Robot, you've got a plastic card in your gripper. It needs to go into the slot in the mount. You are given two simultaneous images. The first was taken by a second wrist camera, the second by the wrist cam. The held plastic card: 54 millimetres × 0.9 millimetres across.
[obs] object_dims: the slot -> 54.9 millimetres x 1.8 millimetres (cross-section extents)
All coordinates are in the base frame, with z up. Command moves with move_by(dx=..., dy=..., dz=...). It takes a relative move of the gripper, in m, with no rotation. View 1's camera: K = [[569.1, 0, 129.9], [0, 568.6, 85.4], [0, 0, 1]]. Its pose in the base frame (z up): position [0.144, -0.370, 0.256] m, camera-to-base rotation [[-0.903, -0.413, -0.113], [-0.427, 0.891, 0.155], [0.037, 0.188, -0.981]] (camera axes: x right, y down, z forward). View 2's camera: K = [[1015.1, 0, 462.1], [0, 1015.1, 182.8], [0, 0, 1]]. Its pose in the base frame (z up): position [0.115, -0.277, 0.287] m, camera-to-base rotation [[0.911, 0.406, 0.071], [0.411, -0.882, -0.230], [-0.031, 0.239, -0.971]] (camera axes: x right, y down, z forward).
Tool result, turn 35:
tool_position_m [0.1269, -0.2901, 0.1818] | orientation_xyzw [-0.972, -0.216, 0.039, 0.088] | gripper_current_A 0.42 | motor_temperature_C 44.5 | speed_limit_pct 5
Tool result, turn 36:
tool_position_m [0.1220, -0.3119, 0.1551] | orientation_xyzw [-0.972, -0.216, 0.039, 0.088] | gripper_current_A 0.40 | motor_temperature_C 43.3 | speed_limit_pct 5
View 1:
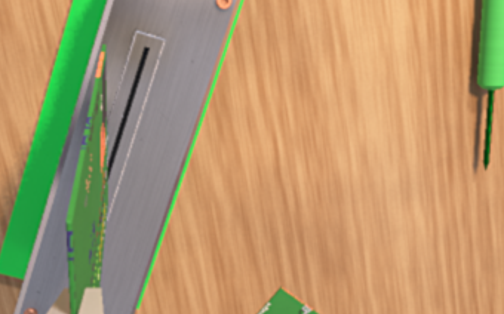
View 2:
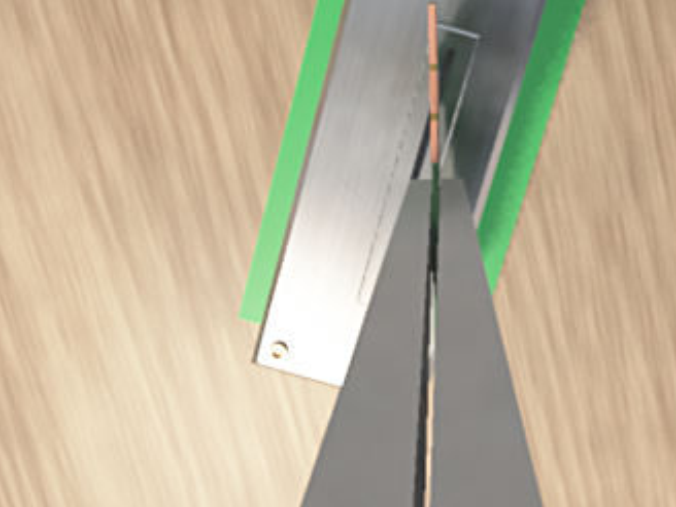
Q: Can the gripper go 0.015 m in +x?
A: move_by(dx=0.0150, dy=0.0000, dz=0.0000)
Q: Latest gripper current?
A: 0.40 A
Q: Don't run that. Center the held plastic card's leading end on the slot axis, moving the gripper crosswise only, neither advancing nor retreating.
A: move_by(dx=-0.0054, dy=-0.0002, dz=0.0000)
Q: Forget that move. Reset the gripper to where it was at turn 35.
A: move_by(dx=0.0049, dy=0.0218, dz=0.0267)
